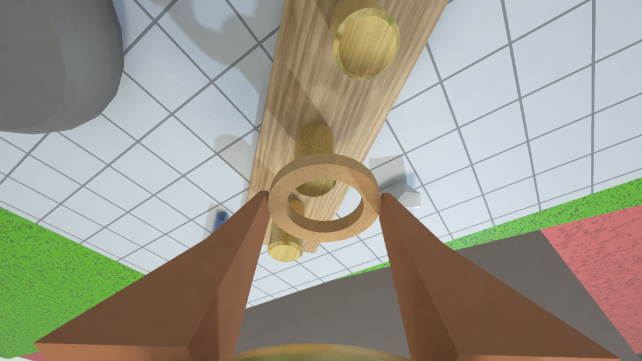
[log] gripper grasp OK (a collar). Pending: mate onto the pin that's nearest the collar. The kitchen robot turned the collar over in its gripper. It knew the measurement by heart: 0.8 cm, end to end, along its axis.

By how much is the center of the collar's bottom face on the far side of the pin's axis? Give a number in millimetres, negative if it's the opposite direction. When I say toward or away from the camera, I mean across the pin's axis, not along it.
0.2
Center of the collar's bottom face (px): (324, 196)
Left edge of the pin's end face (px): (293, 182)
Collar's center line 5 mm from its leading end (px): (324, 204)
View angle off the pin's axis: 42°
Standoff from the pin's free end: 9.7 mm
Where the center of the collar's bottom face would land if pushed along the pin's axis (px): (324, 183)
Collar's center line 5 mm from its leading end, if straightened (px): (324, 204)
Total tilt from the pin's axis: 0°
